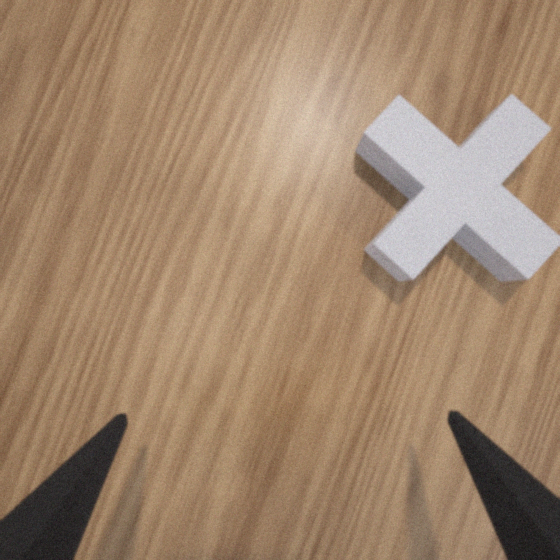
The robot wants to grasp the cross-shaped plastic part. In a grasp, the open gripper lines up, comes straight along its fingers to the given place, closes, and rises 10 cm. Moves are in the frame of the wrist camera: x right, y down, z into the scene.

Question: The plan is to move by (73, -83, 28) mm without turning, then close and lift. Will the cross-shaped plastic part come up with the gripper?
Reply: Yes.
